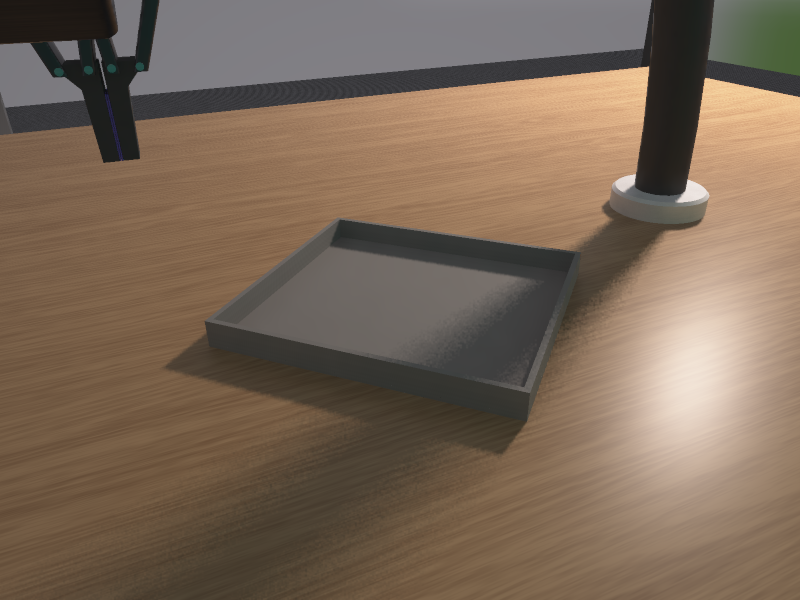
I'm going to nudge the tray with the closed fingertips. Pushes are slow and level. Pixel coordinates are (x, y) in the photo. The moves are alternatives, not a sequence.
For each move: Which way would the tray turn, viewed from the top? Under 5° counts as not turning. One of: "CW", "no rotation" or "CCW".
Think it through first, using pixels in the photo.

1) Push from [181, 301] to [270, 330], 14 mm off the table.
Center of mass: [410, 302]
Looking along the push, its line passes 90 mm right of the center of mass.
Pushing on the right turns it counterclockwise.
Answer: CCW

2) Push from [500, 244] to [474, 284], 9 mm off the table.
Center of mass: [410, 302]
Looking along the push, its line passes 38 mm left of the center of mass.
Pushing on the left turns it clockwise.
Answer: CW

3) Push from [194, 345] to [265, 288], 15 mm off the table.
Center of mass: [410, 302]
Looking along the push, its line passes 98 mm left of the center of mass.
Pushing on the left turns it clockwise.
Answer: CW

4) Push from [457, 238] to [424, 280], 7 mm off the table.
Center of mass: [410, 302]
The line of the push goes through the center of mass.
That leaves almost no lever to turn it.
Answer: no rotation

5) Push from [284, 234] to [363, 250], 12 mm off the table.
Center of mass: [410, 302]
Looking along the push, its line passes 50 mm left of the center of mass.
Pushing on the left turns it clockwise.
Answer: CW
